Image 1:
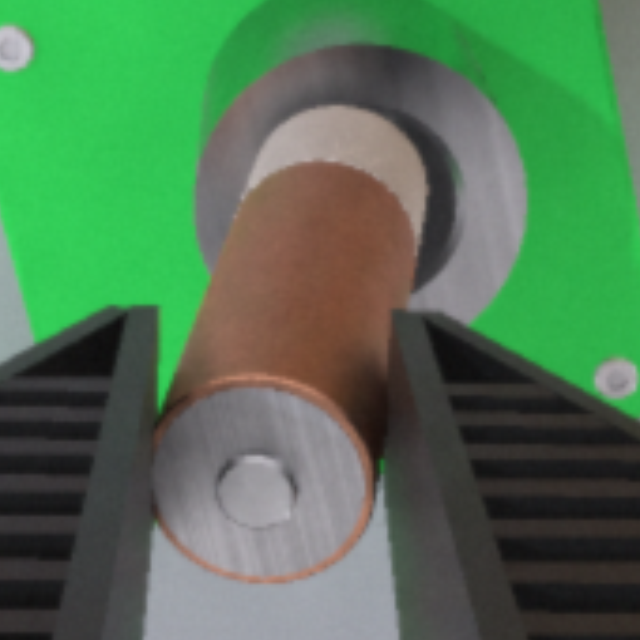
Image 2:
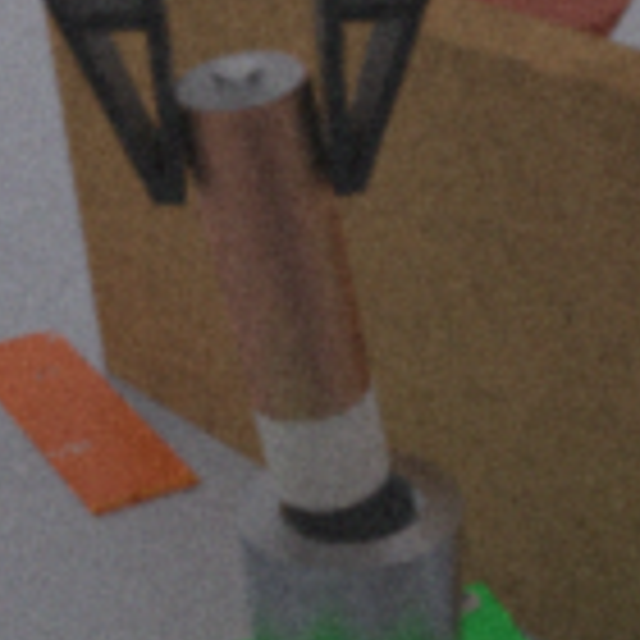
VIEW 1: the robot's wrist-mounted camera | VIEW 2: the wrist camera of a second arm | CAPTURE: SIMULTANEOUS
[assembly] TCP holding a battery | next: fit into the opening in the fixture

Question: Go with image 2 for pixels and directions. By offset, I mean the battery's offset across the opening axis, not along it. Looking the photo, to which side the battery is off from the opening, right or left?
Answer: Left
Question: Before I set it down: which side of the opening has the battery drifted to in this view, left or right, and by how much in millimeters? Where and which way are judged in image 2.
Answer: Left, 2 millimeters
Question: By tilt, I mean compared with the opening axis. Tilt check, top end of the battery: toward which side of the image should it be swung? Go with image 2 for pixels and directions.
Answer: Right
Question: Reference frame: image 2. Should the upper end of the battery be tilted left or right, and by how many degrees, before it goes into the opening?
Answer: Right, 7 degrees
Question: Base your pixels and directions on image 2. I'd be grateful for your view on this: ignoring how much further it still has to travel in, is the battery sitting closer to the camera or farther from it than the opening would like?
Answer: farther
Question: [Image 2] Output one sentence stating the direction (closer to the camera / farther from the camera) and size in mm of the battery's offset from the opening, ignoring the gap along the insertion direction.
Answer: The battery is 2 mm farther from the camera.
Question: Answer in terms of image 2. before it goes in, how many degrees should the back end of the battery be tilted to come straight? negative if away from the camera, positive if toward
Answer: -6°
